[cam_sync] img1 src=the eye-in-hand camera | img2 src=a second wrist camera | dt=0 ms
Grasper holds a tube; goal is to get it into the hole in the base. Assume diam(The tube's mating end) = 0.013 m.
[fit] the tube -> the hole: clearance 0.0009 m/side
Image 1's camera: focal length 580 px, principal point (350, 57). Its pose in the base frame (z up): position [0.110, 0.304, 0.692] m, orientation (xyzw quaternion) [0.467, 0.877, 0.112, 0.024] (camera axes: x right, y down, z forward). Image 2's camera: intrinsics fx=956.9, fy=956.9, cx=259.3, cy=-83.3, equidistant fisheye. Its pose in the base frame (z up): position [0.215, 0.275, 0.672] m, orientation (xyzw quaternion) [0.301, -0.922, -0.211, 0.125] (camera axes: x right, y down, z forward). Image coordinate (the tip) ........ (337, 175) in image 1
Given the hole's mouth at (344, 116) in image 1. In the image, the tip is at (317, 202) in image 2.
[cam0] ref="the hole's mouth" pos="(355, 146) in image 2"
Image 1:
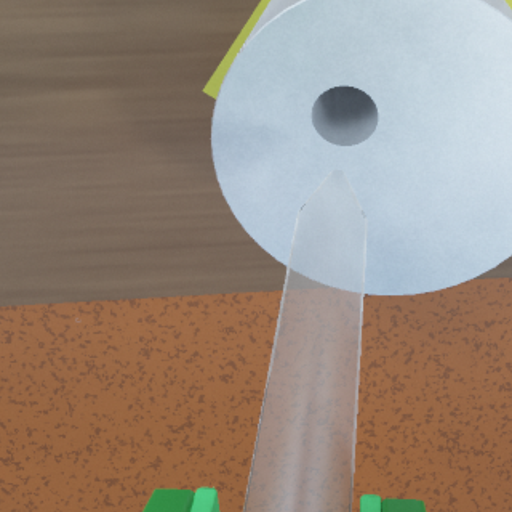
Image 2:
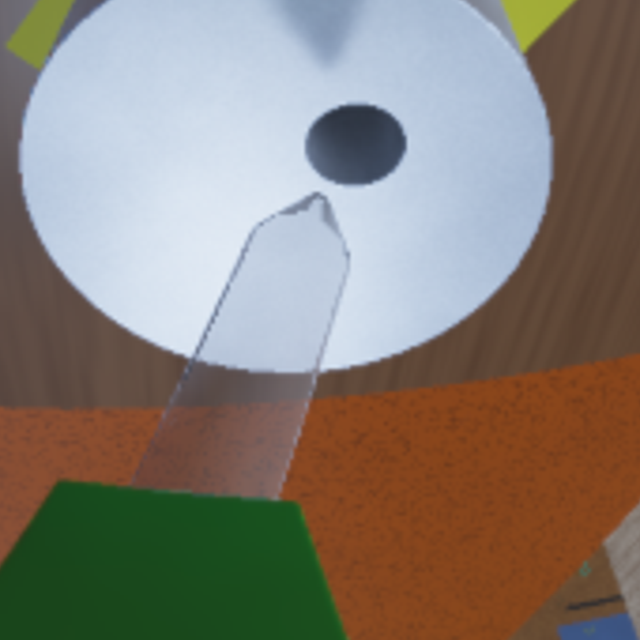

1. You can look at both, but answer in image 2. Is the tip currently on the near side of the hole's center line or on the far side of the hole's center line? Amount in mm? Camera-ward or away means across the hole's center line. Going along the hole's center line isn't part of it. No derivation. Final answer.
near side, 1 mm
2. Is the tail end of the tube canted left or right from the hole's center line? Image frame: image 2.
left
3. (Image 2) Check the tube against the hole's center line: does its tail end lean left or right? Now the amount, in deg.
left, 12.4°
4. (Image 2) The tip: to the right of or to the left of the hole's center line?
left
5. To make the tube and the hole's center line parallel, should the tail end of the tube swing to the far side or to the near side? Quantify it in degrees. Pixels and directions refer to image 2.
far side, 3.3°
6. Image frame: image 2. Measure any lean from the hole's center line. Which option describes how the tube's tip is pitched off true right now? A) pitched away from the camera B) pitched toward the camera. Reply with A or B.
A
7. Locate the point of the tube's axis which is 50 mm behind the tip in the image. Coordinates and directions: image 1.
(303, 460)
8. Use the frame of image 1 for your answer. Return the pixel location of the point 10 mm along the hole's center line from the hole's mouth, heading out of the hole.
(342, 139)
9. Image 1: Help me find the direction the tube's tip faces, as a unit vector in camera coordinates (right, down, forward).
[0.07, -0.56, 0.83]
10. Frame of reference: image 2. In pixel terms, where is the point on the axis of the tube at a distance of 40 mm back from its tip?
(230, 428)
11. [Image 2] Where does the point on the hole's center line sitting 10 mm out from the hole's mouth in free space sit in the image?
(358, 188)
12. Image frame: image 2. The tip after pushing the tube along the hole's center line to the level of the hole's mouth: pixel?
(316, 139)
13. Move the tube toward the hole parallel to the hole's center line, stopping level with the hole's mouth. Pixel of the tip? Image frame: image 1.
(341, 139)
